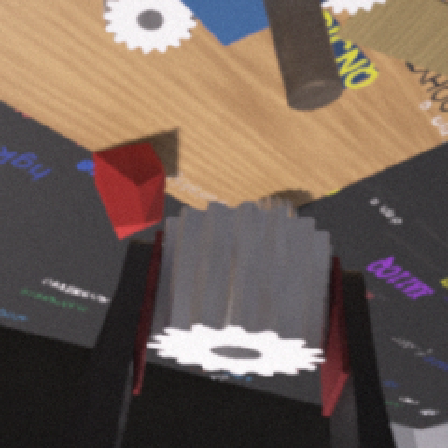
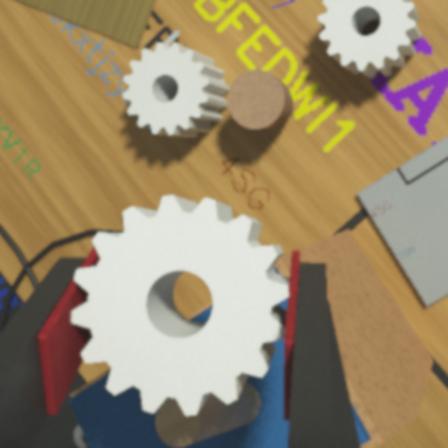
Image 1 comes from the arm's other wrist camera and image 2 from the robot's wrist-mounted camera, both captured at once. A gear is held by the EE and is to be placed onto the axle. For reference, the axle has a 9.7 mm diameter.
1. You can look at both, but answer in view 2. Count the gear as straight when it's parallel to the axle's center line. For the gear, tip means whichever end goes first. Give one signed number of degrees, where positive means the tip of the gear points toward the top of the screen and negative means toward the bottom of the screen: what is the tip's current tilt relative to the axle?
7

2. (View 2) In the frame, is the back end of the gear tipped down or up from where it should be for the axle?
down

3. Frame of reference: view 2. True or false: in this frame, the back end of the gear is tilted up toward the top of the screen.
False

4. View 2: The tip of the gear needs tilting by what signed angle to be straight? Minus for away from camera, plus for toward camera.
+17°

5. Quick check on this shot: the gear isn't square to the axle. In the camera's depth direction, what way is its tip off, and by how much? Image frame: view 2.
Away from the camera, 17°

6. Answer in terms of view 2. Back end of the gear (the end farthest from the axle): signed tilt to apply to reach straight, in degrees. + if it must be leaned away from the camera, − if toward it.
17°

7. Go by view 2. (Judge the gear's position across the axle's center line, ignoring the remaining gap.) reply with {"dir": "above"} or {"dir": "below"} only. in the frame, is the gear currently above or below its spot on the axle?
{"dir": "above"}

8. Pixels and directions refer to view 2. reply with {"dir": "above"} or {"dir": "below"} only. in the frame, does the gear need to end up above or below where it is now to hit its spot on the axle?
{"dir": "below"}

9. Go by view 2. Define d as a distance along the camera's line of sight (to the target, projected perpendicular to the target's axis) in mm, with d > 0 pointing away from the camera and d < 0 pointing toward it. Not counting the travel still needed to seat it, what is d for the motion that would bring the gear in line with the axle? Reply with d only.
15.5

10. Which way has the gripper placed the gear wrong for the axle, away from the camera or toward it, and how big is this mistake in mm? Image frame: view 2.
Toward the camera, 15.5 mm.
